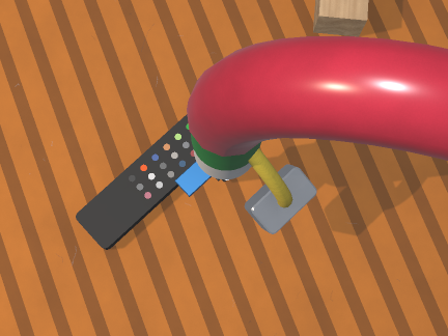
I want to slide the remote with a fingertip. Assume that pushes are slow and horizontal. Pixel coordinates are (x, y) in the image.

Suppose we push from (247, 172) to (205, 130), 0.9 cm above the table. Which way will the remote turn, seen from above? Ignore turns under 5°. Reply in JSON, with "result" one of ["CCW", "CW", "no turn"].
{"result": "CCW"}
